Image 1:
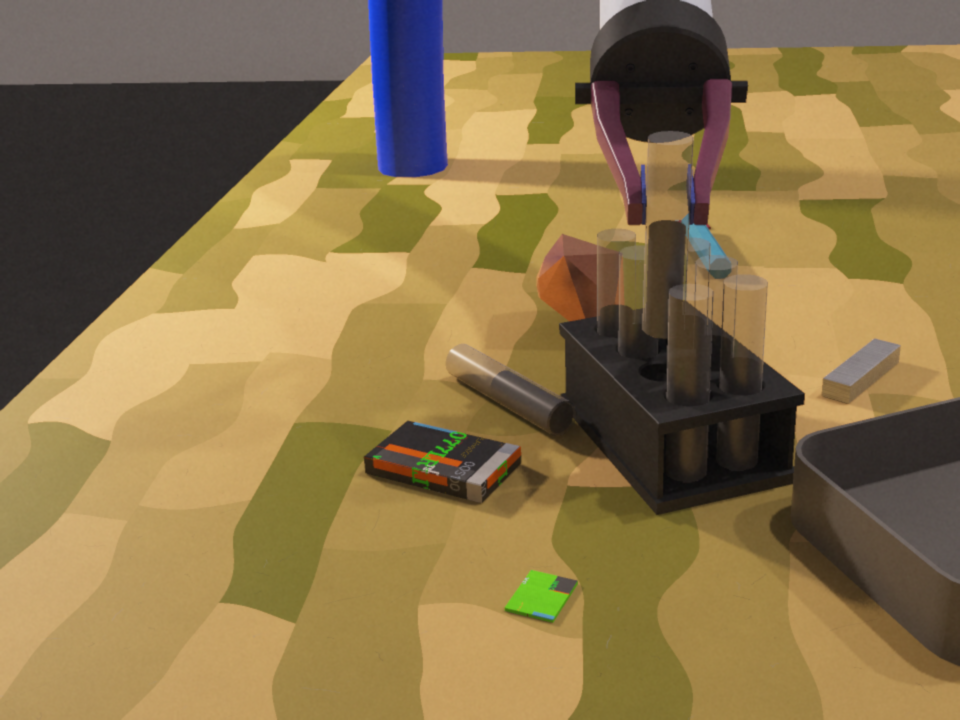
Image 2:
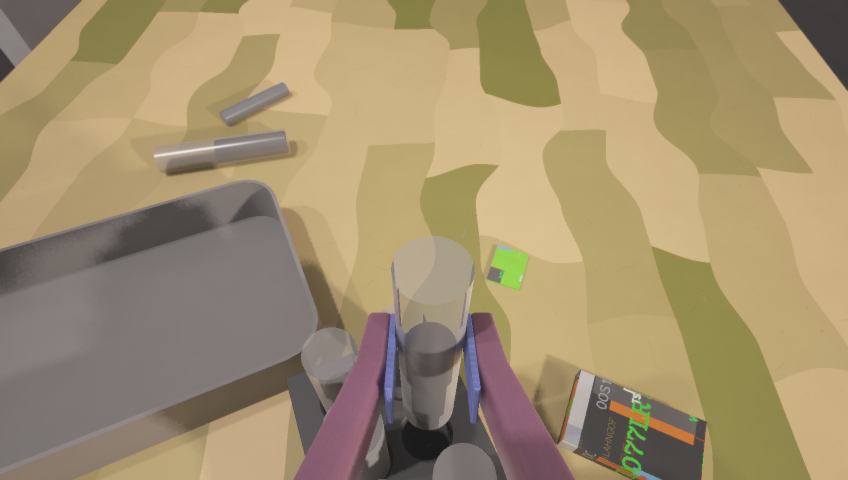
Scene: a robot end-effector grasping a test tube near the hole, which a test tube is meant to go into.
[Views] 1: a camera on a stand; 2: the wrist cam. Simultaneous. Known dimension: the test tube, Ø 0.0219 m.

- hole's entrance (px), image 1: (662, 370)
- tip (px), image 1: (663, 330)
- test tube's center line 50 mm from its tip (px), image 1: (666, 241)
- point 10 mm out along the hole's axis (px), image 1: (662, 354)
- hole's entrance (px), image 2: (426, 433)
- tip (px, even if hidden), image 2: (428, 405)
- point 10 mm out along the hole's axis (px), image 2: (426, 427)
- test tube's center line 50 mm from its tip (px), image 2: (429, 356)
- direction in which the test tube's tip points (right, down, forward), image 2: [-0.01, 0.62, 0.78]
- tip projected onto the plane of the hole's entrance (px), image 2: (426, 421)
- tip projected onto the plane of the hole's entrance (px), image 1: (662, 375)
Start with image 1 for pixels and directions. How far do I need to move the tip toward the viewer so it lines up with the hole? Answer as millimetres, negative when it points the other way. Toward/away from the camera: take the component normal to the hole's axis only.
-5.4
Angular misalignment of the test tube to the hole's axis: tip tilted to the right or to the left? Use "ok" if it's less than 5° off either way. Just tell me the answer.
ok
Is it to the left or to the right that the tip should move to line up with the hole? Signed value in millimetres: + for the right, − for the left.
-0.1
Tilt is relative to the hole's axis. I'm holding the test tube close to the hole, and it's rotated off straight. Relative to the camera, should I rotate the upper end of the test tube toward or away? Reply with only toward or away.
away
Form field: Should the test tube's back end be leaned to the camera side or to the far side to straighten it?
The back end should be leaned 2.1° to the far side.
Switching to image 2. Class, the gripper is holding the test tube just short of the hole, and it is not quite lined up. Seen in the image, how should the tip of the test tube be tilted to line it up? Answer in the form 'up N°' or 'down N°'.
up 2.1°
